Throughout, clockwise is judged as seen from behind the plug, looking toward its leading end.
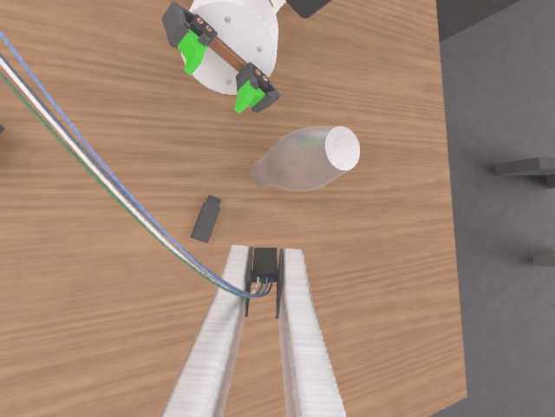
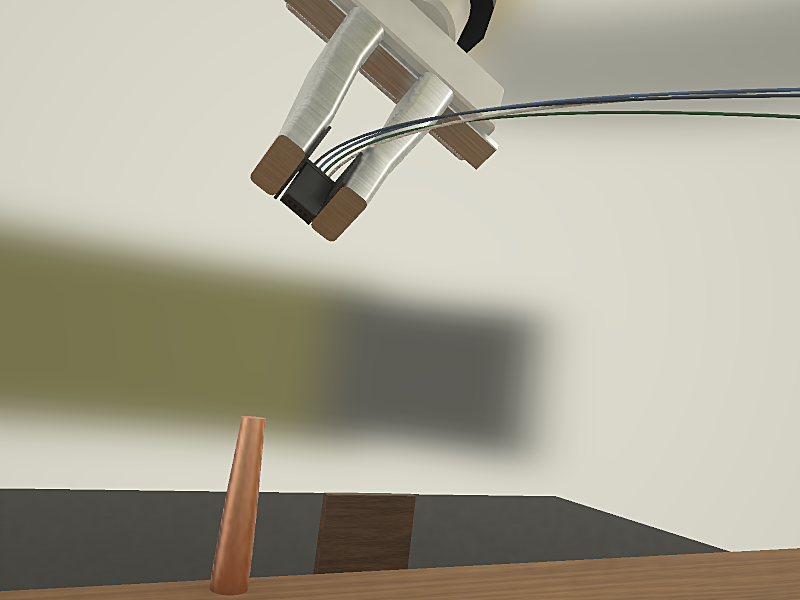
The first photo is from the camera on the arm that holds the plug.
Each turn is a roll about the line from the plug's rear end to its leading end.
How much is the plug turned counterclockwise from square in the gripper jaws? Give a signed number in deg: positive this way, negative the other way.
4
